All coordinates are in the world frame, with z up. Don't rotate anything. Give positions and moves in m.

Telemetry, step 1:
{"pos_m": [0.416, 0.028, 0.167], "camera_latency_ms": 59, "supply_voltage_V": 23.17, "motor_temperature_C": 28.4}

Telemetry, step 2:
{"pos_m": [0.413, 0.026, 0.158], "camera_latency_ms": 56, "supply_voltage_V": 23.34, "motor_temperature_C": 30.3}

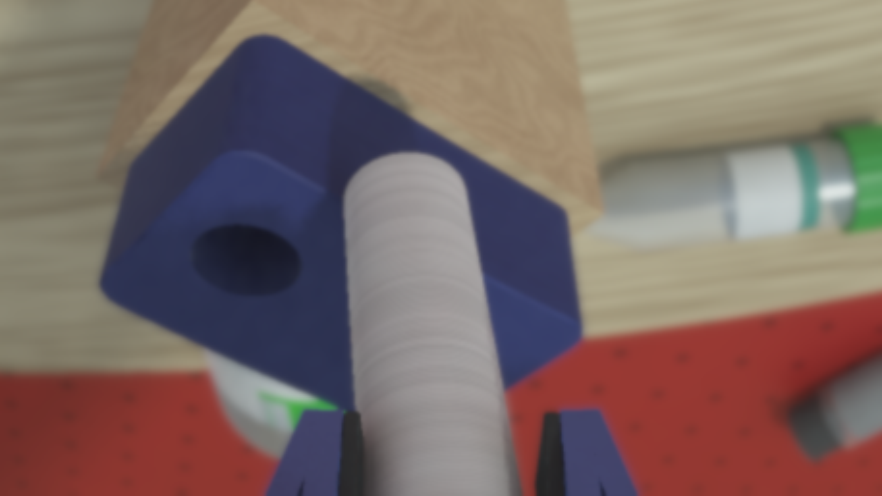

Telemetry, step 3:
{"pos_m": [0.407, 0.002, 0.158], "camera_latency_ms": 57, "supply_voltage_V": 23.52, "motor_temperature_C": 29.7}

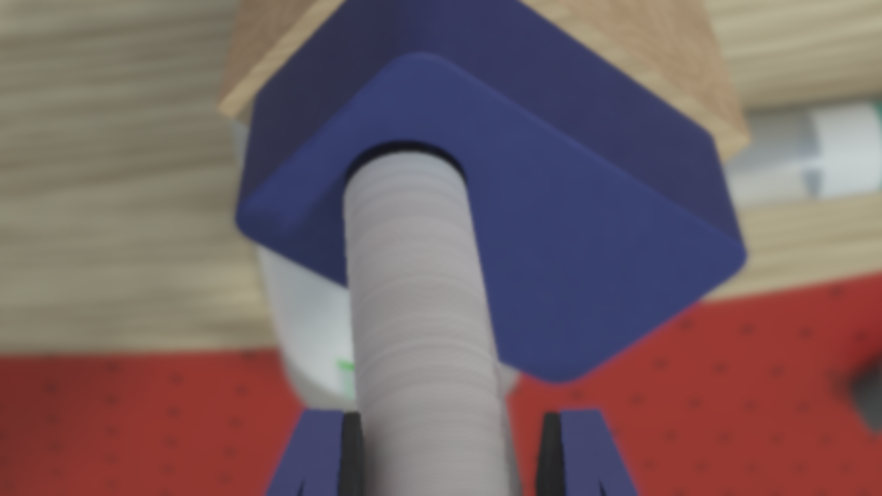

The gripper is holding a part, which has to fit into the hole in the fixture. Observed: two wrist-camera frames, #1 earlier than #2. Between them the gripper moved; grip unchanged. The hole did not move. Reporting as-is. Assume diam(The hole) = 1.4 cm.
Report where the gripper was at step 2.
[0.413, 0.026, 0.158]
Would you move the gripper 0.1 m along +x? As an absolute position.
[0.507, 0.002, 0.158]
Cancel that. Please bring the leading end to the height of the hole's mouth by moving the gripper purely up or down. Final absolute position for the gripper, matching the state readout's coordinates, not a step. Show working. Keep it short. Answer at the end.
Now at [0.407, 0.002, 0.158]
Move by [0.000, 0.000, -0.003]
x: 0.407 + 0.000 = 0.407
y: 0.002 + 0.000 = 0.002
z: 0.158 - 0.003 = 0.155
=> [0.407, 0.002, 0.155]
